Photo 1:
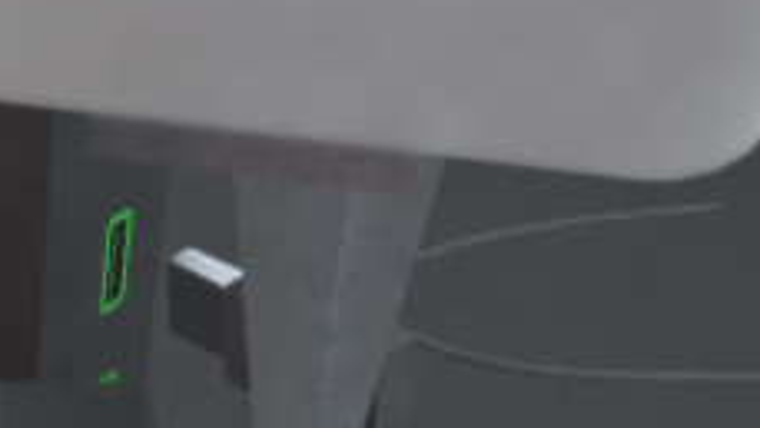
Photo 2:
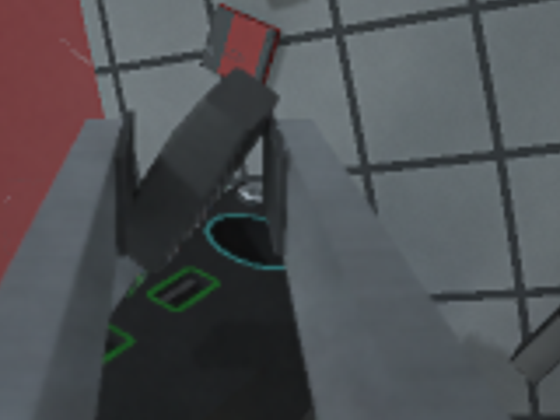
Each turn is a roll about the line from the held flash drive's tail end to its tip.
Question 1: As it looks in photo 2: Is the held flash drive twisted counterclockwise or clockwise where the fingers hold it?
clockwise
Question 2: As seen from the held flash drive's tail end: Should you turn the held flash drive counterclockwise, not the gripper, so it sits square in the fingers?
yes
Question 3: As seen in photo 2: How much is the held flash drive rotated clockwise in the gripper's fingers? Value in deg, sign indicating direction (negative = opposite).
25
